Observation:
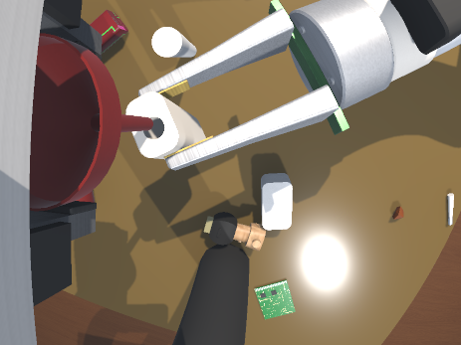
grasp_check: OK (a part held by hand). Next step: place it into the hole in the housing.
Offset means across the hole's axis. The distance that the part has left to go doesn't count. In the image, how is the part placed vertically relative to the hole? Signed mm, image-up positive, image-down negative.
+1.0 mm
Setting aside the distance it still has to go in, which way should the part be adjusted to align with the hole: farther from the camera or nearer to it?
Nearer
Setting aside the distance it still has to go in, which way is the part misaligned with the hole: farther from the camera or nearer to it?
Farther
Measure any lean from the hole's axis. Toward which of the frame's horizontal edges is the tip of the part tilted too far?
Toward the top edge
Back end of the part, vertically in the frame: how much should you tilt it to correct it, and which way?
6.6°, up
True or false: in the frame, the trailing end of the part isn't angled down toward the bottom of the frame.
False
